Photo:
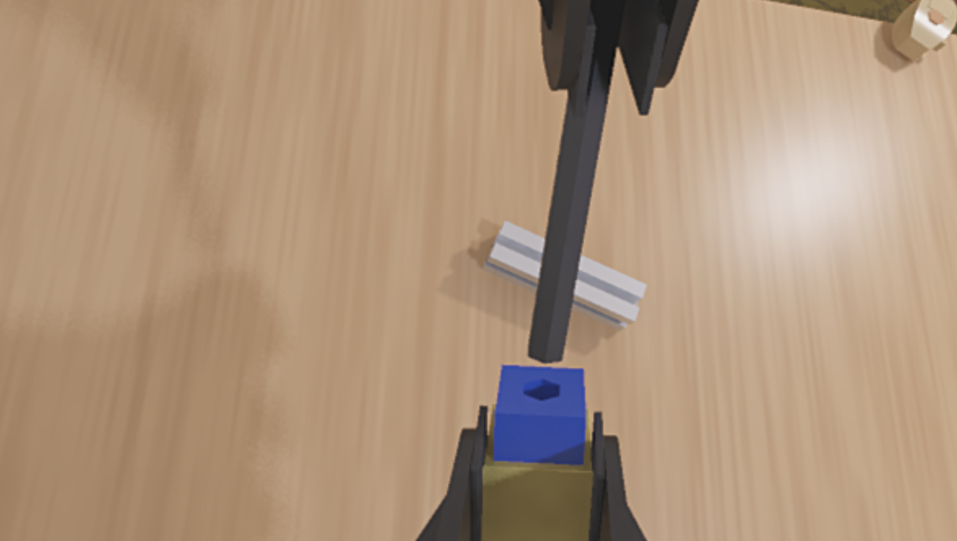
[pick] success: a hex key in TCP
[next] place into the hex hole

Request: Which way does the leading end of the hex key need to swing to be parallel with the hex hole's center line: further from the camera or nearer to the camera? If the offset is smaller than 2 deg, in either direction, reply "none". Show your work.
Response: If it were straight, the hex key would be seen about 61° from end-on
It's seen about 64° from end-on
Its rear end leans 64 - 61 = 3° further from the camera, so its leading end points nearer to the camera
=> Further
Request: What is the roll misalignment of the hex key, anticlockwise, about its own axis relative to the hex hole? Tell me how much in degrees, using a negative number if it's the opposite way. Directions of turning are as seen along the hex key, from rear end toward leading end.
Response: 1
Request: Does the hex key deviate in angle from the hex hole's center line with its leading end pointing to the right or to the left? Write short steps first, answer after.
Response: Leading end at (544, 355)
50 mm back along its center line: (599, 24)
If it were straight, that would be at (560, 22)
The difference has a component of 40.3 px to the right
At about 7.49 px/mm, that's 40.3 / 7.49 = 5.4 mm
Its rear end leans asin(5.4 / 50) = 6° that way, so its leading end points to the left
=> Left
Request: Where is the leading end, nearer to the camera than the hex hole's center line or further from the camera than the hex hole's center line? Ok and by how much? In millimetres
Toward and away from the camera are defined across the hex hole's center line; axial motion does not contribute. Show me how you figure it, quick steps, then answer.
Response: Leading end at (544, 355), hex hole at (541, 389)
Gap along the axis ≈ 7.0 mm
Pushed straight in, it lands at (542, 395)
Its miss has a component of 5.8 px nearer to the camera
Scale that way ≈ 3.34 px/mm
Offset = 5.8 / 3.34 = 1.7 mm
=> Nearer, 1.7 mm
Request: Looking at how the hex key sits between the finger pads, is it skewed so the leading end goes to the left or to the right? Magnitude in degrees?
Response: Left, 9 deg
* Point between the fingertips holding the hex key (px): (598, 71)
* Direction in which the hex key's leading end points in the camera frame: [-0.14, 0.94, 0.31]
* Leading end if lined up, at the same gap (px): (543, 350)
